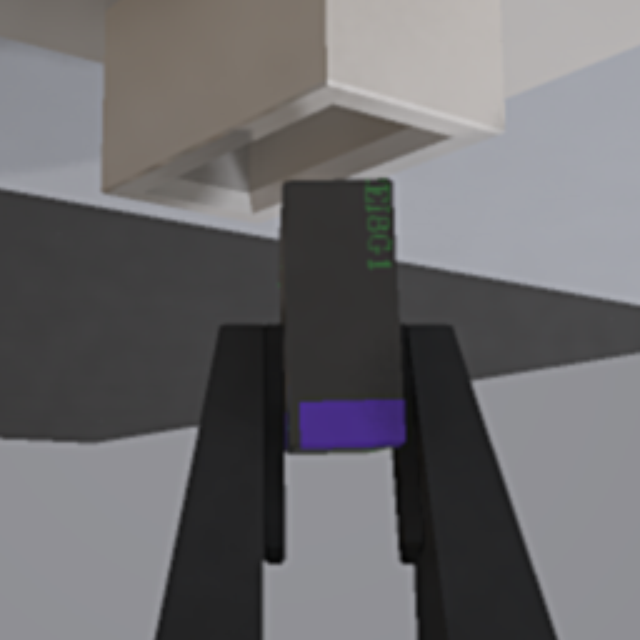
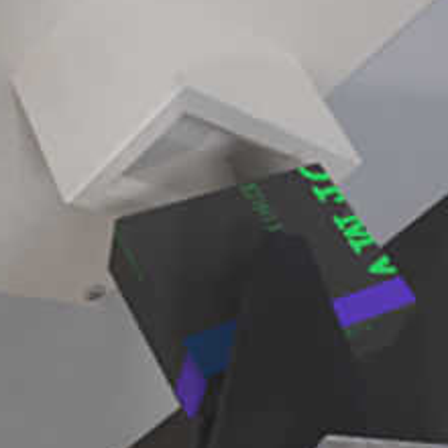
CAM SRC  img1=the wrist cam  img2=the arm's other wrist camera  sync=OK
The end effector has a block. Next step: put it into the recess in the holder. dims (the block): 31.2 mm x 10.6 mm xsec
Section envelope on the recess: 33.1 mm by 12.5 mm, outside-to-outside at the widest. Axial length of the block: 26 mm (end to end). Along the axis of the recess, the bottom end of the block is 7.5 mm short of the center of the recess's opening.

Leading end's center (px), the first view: (328,214)
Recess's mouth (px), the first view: (286,166)
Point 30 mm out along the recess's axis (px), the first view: (287,427)
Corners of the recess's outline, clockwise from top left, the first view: (165,191), (336,113), (427,138), (248,208)
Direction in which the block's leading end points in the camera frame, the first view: [-0.03, -0.99, 0.14]
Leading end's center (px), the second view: (213,212)
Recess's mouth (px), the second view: (226,181)
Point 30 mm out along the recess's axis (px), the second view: (318,351)
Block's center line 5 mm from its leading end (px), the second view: (230,239)
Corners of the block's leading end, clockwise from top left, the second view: (116,218), (314,162), (296,206), (109,263)
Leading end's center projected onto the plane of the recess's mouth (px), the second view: (192,171)
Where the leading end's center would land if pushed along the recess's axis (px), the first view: (327,148)
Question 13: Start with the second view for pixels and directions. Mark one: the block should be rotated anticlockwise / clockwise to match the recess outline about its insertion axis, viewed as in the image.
clockwise
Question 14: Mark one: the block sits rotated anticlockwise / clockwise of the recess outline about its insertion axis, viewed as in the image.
anticlockwise
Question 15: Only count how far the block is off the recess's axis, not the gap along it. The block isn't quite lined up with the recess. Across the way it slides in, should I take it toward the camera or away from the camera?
away
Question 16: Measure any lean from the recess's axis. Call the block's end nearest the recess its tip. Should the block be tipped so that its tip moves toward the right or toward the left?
Its tip should move toward the right.
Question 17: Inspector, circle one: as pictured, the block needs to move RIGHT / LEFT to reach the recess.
Right
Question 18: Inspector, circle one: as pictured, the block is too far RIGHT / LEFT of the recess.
Left
